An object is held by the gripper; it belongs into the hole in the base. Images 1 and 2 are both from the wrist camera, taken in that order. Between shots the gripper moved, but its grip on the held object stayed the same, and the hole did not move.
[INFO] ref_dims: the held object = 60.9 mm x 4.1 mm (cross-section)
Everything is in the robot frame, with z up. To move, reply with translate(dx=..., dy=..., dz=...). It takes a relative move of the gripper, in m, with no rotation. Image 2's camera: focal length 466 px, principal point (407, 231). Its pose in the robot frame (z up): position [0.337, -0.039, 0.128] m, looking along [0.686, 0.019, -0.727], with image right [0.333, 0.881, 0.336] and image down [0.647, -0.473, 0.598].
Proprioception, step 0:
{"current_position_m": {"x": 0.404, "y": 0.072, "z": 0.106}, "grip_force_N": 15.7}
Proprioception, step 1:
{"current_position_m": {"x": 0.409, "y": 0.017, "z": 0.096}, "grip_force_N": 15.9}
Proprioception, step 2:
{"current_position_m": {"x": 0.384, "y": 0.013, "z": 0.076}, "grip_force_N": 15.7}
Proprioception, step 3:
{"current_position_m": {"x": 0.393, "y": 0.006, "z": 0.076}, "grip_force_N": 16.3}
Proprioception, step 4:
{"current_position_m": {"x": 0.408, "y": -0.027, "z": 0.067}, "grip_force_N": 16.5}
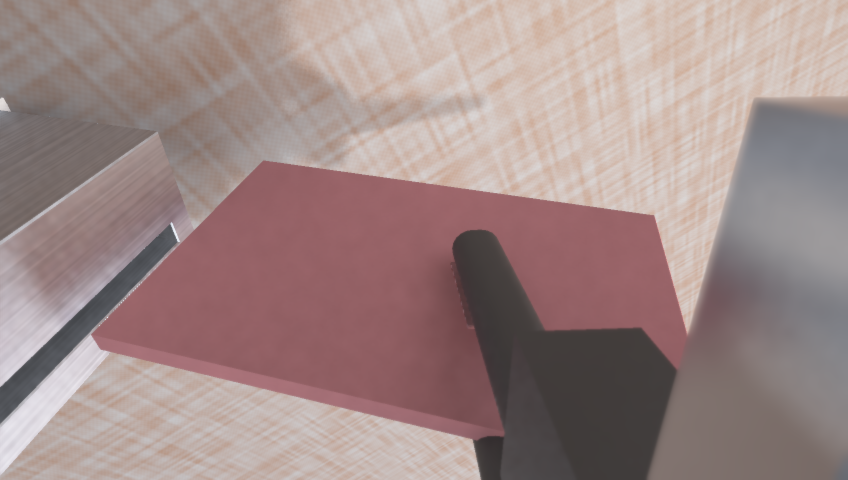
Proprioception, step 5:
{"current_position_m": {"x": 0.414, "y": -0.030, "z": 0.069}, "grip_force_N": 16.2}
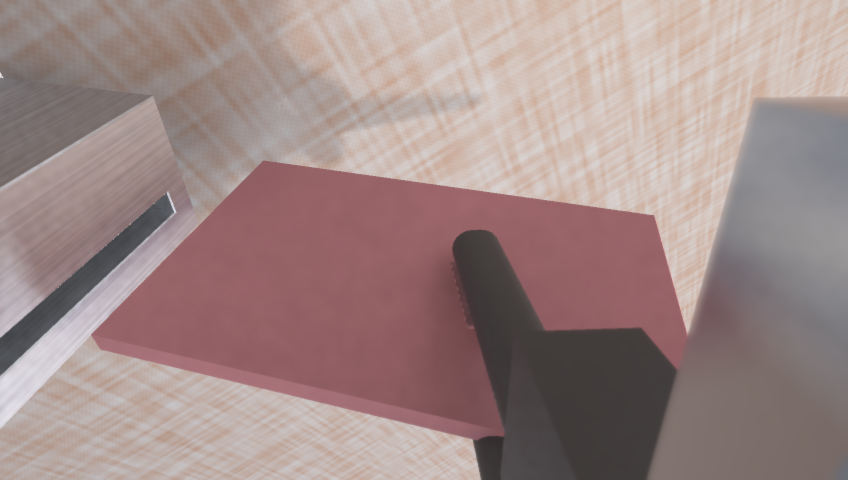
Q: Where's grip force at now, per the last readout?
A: 16.2 N

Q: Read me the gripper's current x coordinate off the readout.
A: 0.414 m
